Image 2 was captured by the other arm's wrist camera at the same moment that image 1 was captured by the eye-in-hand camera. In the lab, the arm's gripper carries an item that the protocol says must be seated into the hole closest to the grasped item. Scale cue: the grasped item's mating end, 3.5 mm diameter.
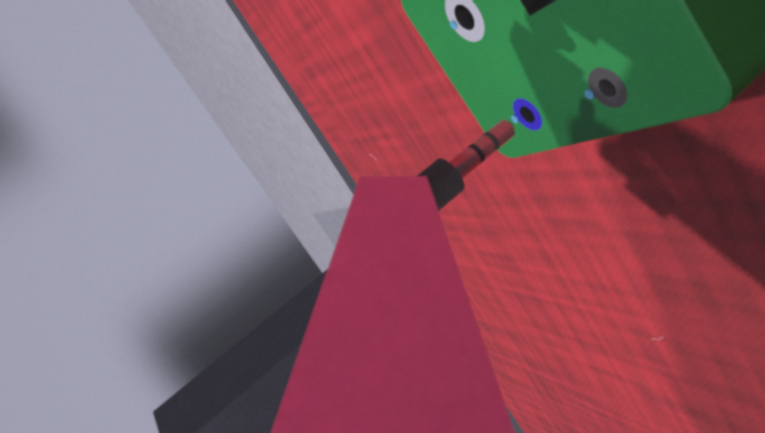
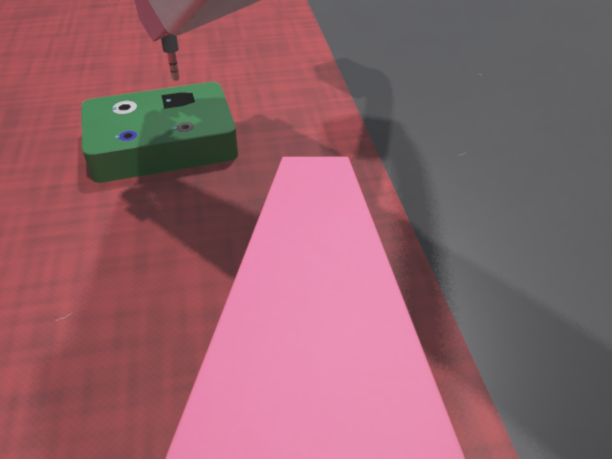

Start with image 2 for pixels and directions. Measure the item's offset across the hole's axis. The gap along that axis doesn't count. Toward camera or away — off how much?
5.9 mm away from the camera.

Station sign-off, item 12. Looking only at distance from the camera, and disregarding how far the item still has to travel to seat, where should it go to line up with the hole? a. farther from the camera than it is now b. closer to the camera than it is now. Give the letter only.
b

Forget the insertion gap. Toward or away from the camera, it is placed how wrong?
Too far away from the camera
